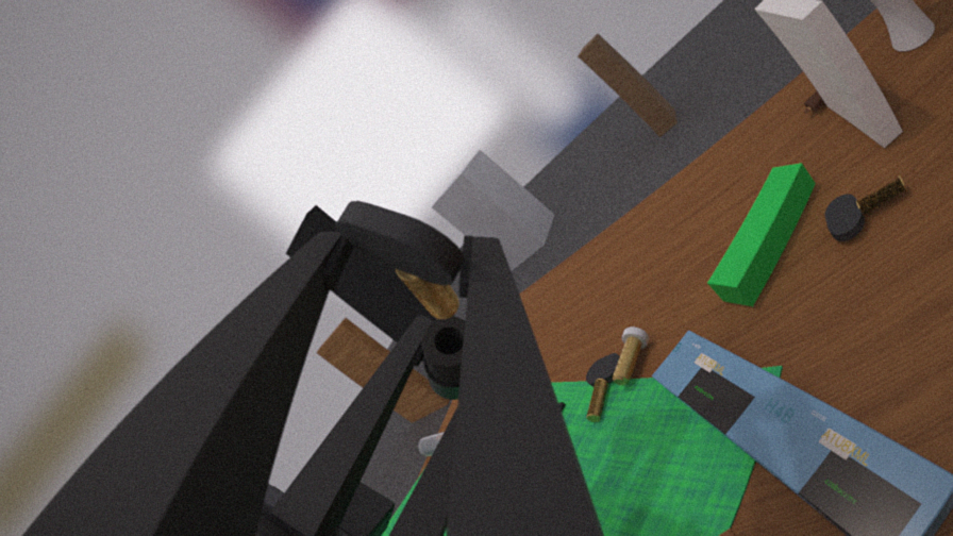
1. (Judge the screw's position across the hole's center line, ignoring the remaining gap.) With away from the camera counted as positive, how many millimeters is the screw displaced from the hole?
1.7 mm
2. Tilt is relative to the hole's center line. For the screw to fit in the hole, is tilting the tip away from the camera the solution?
No
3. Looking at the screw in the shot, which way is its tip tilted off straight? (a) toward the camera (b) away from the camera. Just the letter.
b
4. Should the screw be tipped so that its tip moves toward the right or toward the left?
Its tip should move toward the left.
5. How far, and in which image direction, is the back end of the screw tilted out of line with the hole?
13° to the left
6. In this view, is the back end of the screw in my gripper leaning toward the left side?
Yes
